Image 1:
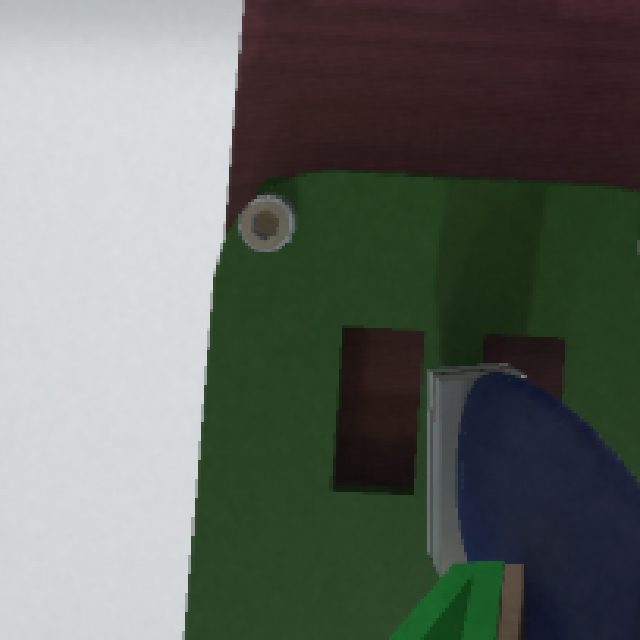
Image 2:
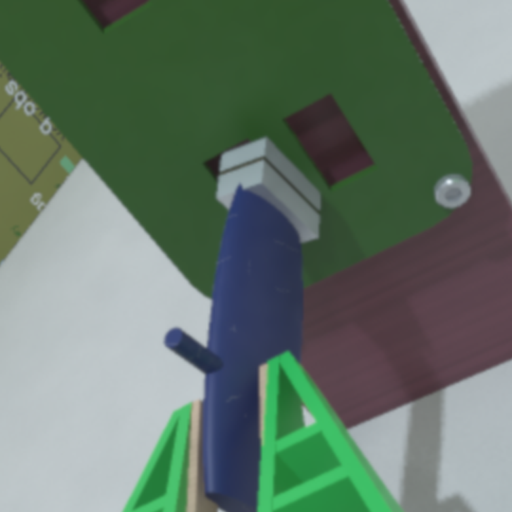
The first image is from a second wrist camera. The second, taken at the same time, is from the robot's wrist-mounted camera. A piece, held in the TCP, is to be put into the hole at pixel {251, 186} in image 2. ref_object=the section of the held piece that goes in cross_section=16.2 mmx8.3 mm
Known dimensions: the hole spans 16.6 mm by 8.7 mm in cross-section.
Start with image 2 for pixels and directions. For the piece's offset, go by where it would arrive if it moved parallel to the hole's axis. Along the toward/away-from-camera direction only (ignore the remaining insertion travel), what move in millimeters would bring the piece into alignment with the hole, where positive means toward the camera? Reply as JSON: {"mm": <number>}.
{"mm": -4.3}
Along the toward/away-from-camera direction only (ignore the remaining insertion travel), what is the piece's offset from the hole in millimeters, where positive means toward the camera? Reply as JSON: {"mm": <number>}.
{"mm": 4.3}
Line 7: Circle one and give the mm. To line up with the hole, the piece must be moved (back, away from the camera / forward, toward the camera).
Back, away from the camera, 4.3 mm
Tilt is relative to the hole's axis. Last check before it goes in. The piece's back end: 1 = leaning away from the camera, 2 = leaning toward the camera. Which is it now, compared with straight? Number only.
1
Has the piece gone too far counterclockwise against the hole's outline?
Yes
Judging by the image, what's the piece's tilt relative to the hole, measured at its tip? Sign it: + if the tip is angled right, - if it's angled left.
9.3°
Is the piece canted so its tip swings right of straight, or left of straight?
Right
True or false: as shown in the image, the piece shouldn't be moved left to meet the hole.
False
